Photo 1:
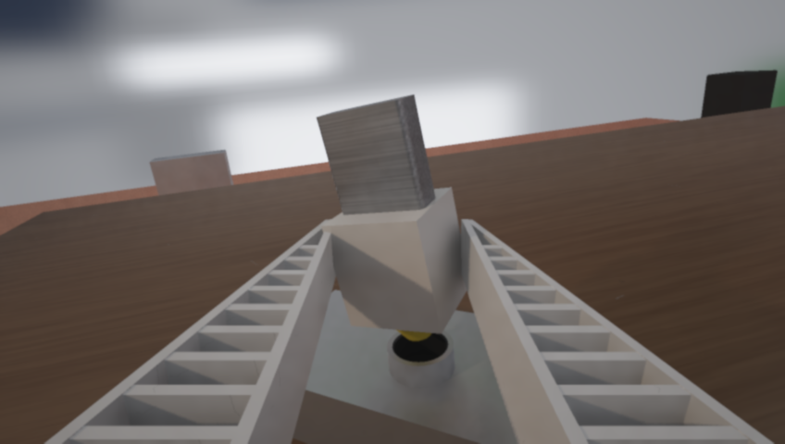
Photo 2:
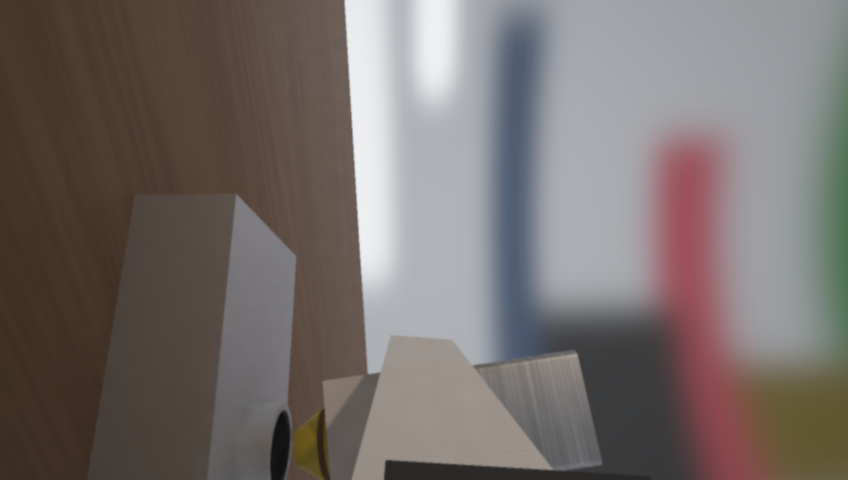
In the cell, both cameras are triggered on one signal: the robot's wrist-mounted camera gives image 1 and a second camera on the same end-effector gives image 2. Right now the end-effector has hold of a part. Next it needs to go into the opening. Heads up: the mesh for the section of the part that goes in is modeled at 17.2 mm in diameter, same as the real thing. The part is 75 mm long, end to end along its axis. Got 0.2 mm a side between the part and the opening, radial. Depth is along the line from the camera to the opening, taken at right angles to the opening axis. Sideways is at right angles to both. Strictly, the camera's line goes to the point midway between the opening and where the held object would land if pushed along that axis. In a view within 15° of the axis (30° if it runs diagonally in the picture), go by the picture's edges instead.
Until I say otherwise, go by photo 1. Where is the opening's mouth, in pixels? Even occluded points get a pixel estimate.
(420, 344)
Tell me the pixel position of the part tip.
(419, 332)
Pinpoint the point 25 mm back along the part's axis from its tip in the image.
(402, 265)
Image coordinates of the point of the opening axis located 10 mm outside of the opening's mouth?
(417, 318)
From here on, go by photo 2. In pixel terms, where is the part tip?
(298, 447)
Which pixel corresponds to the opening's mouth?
(281, 448)
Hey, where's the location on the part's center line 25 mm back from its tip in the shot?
(394, 433)
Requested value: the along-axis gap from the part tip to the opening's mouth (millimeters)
4.5
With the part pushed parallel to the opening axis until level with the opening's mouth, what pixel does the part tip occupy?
(281, 448)
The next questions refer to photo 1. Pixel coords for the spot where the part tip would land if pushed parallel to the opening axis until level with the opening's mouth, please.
(419, 344)
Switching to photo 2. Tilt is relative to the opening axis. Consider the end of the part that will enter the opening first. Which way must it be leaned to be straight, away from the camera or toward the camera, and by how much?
Toward the camera, 4°
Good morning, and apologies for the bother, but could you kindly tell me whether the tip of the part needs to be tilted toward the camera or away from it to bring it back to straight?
Toward
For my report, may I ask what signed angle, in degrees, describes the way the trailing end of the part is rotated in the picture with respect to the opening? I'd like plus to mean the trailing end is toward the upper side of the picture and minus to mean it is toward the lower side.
+7°
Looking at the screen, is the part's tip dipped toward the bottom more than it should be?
Yes
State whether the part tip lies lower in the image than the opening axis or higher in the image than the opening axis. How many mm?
0.1 mm higher
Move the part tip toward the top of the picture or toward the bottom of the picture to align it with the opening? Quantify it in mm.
0.1 mm down
